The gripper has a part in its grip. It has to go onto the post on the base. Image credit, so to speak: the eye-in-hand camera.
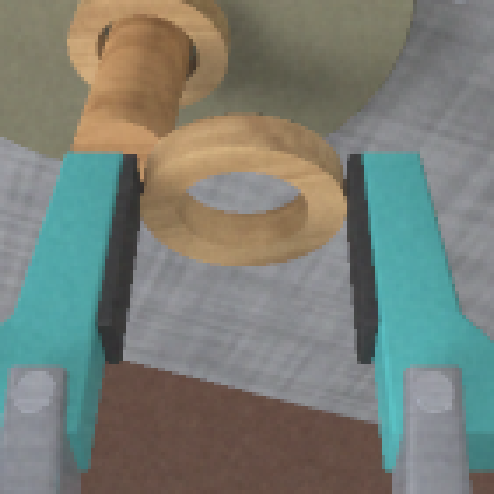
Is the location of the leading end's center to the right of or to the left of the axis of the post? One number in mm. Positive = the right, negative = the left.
21.0
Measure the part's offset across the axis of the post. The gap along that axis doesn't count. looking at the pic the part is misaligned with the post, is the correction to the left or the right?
to the left
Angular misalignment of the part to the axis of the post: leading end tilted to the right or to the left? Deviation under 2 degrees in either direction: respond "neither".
Left
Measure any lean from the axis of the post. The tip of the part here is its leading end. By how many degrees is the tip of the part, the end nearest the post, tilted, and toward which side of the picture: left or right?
4° to the left
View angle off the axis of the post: 52 degrees
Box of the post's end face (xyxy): [72, 120, 168, 184]
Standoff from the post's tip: 8.1 mm
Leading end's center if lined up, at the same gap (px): (110, 192)
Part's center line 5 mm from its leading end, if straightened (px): (241, 203)
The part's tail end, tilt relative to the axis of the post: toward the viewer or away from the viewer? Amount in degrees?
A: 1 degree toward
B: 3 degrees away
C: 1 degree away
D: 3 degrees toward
B
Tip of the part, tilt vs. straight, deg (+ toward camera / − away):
3°
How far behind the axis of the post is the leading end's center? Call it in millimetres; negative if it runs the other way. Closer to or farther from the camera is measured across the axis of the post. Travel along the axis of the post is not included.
-10.0
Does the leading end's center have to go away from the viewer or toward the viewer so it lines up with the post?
Away
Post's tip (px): (120, 153)
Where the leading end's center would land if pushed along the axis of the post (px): (248, 136)
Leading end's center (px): (244, 176)
